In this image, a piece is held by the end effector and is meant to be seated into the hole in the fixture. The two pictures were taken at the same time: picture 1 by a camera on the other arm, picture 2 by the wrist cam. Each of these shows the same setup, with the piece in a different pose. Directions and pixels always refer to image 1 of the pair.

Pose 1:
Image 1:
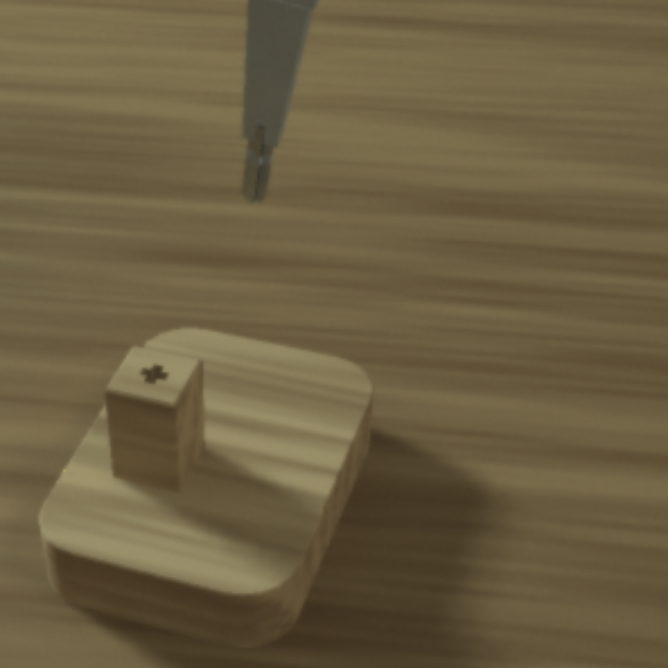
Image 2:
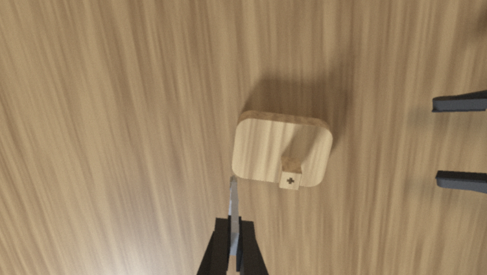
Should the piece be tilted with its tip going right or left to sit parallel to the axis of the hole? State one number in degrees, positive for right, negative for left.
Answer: 6

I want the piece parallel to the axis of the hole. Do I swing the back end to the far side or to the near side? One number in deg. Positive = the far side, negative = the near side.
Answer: 6

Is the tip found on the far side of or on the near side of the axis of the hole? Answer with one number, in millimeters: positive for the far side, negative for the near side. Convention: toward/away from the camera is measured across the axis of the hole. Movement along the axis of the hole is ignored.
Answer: 28.7
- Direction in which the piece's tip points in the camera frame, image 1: [-0.07, 0.60, 0.80]

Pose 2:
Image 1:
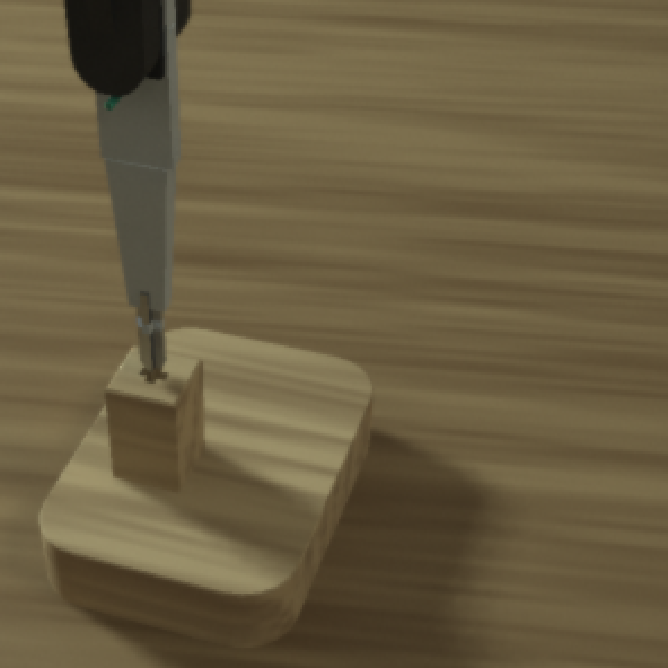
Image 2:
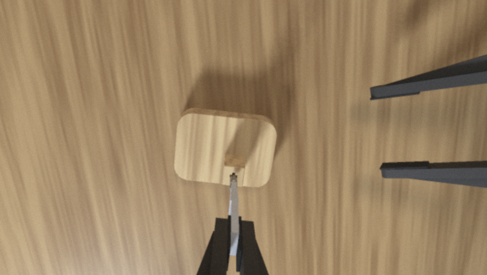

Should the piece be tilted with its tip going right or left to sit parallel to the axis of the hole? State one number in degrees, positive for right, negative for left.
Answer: 0

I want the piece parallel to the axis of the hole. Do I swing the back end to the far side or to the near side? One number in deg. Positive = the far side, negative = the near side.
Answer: 0

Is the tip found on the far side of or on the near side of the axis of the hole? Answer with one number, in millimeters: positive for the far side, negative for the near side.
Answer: 0.0
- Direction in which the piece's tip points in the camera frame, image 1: [0.04, 0.68, 0.73]

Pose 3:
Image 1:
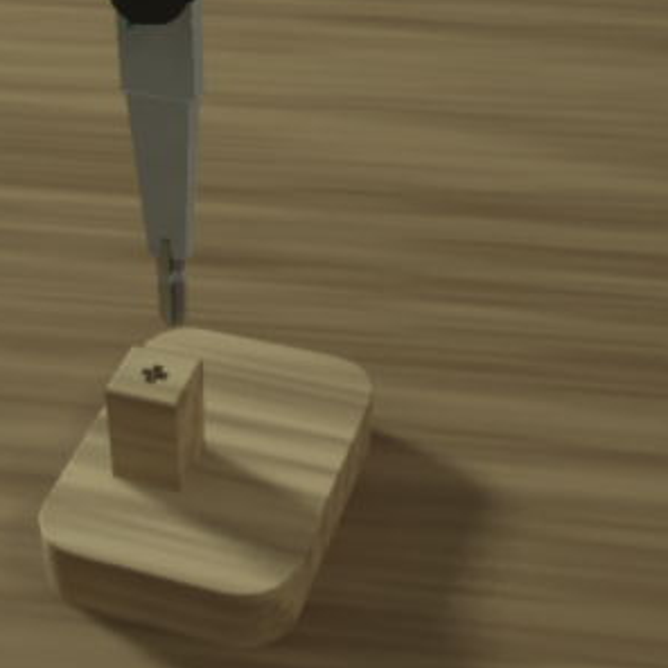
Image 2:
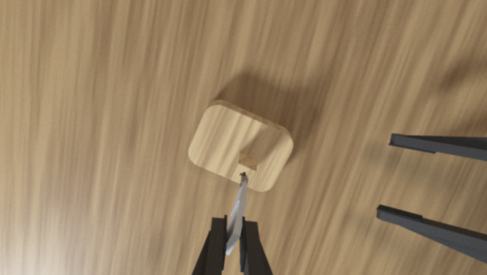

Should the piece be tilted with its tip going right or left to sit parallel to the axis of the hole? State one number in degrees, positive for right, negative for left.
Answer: 0

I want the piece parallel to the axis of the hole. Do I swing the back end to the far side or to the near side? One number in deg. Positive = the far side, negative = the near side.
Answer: -4

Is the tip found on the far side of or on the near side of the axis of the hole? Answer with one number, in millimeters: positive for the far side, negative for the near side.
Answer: -1.2
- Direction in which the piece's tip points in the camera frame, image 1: [0.05, 0.73, 0.68]
